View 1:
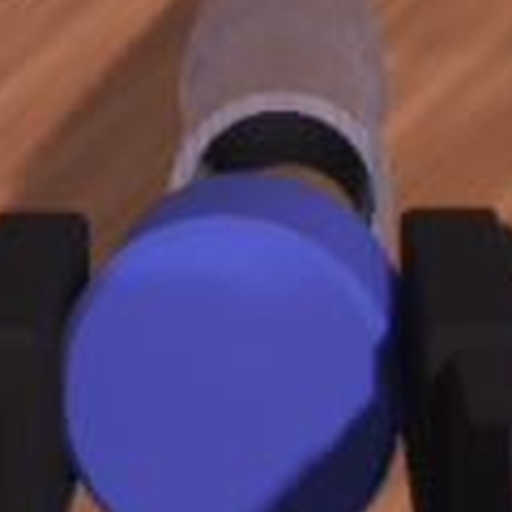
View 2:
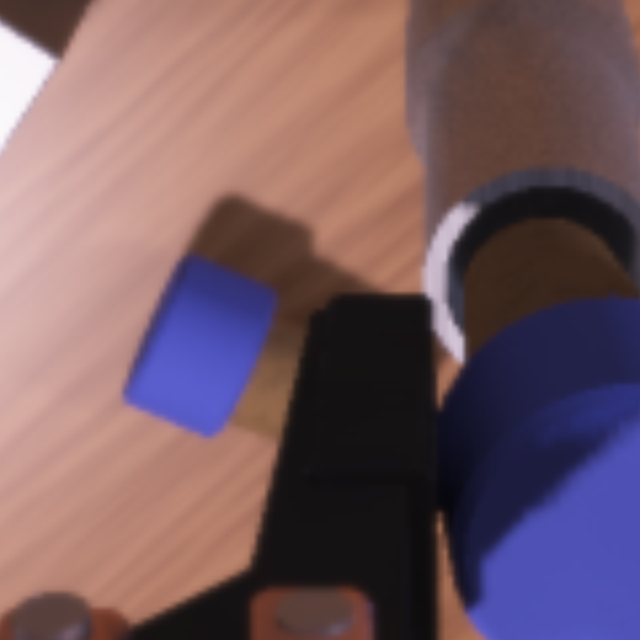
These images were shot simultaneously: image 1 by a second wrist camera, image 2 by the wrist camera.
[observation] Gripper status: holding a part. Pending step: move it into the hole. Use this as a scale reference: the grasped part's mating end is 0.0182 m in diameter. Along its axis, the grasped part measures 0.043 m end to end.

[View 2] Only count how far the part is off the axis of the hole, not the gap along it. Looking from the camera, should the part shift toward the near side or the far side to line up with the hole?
Far side
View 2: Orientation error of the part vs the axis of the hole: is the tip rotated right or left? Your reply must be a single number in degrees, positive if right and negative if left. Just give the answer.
-6
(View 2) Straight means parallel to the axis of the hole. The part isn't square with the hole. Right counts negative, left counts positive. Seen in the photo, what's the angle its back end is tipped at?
-6°
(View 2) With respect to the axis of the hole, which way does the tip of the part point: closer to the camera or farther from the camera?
Closer
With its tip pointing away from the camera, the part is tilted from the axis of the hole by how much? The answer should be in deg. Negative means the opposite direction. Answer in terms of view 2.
-3
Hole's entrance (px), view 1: (280, 204)
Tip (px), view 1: (288, 237)
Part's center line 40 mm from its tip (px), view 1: (231, 384)
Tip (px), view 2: (540, 290)
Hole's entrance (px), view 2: (546, 282)
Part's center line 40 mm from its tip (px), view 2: (621, 526)
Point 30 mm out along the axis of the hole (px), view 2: (565, 433)
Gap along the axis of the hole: 5.5 mm
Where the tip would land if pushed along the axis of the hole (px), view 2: (537, 266)
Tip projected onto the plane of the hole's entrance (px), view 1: (288, 220)
